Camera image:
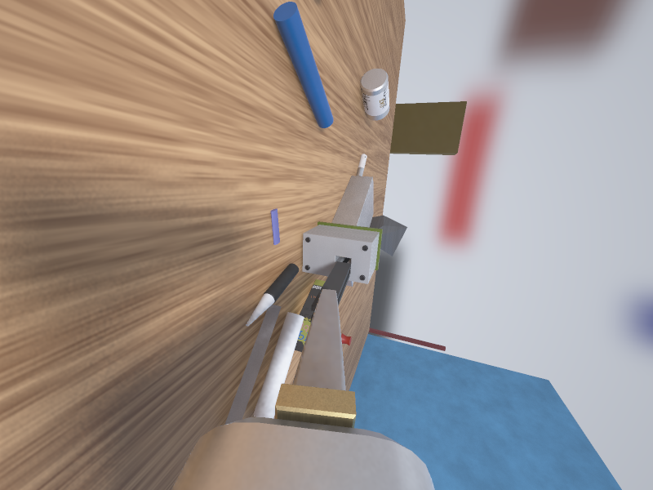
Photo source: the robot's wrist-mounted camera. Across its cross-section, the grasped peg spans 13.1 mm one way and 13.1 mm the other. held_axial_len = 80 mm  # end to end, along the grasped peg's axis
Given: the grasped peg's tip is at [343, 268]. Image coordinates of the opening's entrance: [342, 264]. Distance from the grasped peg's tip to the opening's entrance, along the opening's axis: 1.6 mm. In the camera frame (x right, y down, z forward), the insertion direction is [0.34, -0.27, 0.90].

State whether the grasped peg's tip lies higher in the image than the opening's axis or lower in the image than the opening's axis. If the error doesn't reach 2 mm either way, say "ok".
Lower

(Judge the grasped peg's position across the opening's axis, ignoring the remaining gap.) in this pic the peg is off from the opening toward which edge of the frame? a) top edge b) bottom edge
b

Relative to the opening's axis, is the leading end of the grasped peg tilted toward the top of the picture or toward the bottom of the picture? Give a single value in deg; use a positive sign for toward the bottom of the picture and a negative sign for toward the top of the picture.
-1

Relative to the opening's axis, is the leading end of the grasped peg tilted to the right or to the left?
Left

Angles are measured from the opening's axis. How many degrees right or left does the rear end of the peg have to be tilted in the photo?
6° left.

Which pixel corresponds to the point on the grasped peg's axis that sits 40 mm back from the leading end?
[334, 288]

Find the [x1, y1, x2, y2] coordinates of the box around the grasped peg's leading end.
[336, 261, 350, 275]

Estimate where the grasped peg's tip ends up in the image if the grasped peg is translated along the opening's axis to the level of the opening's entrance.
[344, 268]
